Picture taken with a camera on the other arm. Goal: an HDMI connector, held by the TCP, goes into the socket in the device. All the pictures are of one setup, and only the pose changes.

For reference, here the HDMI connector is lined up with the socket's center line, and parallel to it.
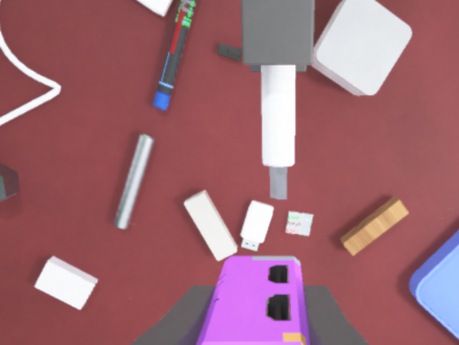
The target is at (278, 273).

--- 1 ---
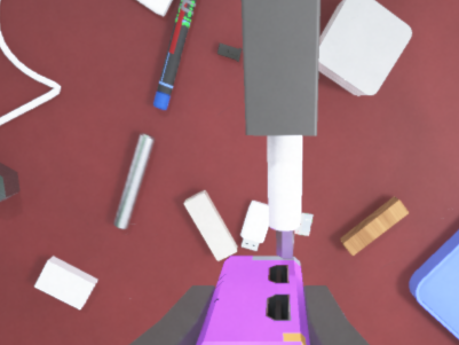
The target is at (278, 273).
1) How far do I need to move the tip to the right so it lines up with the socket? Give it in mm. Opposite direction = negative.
-2.0
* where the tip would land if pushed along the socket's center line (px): (285, 277)
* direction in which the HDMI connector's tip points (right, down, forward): [0.00, 0.90, 0.43]

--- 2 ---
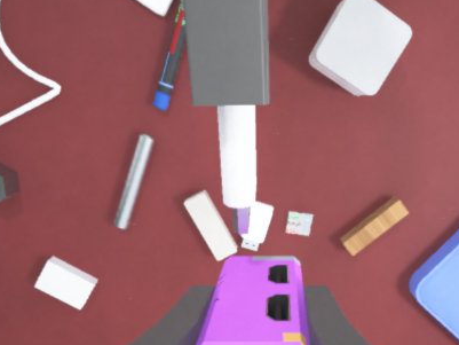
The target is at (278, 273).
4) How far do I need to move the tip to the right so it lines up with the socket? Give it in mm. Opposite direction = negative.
10.4
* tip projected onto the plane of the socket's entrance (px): (243, 274)
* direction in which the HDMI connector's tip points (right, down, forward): [-0.01, 0.85, 0.52]

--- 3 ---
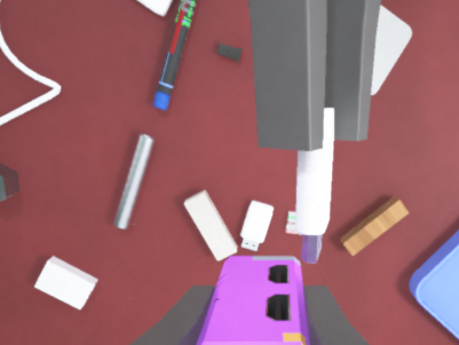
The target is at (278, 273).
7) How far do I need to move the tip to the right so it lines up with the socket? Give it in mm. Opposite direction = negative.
-9.6
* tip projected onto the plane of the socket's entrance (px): (310, 271)
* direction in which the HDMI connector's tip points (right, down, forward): [-0.02, 0.94, 0.34]

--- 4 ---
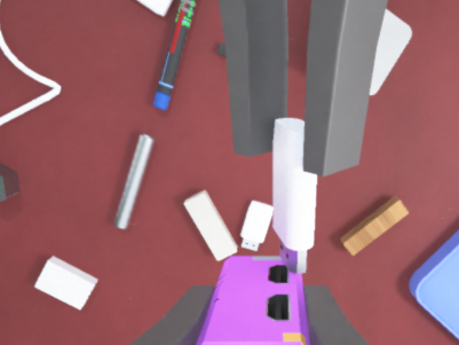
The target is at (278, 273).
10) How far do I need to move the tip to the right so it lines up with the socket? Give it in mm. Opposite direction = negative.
-3.8
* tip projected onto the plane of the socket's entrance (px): (291, 268)
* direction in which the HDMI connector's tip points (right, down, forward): [-0.01, 0.88, 0.47]

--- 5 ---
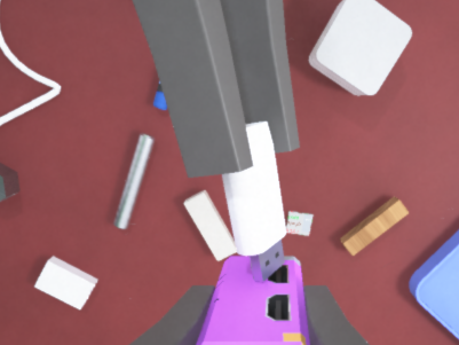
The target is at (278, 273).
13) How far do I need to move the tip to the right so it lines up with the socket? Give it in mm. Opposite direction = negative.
3.2
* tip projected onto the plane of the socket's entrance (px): (267, 275)
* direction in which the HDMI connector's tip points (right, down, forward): [0.15, 0.92, 0.36]

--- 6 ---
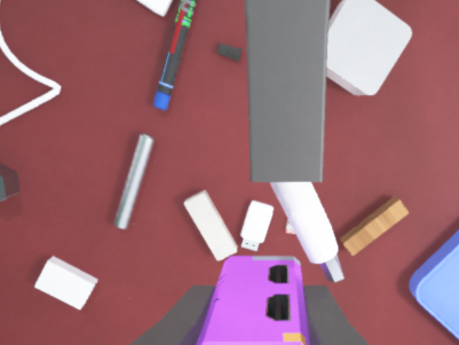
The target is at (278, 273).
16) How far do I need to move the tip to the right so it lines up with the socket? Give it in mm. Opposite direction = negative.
-15.8
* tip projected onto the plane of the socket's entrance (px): (332, 279)
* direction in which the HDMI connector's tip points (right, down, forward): [0.42, 0.77, 0.48]

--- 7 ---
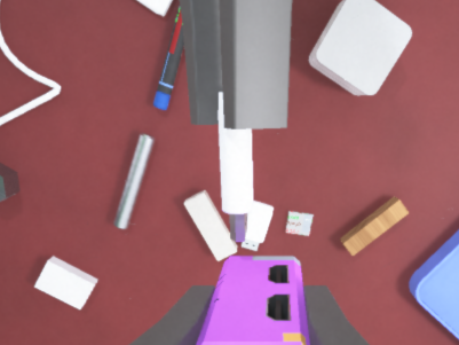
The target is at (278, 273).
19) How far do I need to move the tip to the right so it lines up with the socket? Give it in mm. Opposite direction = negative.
11.7
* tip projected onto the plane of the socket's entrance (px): (240, 263)
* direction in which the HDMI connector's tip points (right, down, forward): [0.00, 0.94, 0.34]
